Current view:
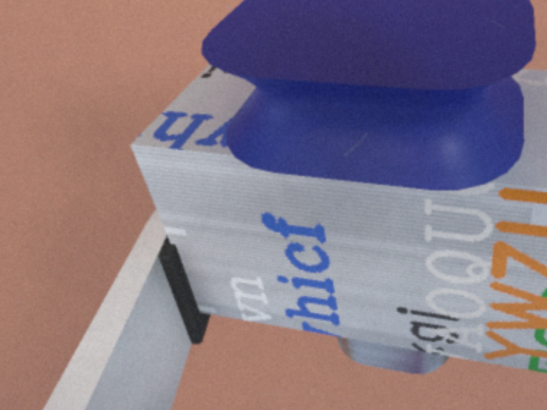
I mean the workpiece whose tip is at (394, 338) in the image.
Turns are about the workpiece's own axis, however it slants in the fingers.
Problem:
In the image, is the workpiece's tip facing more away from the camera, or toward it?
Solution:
Away
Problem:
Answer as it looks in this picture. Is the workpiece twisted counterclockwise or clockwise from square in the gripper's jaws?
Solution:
Clockwise
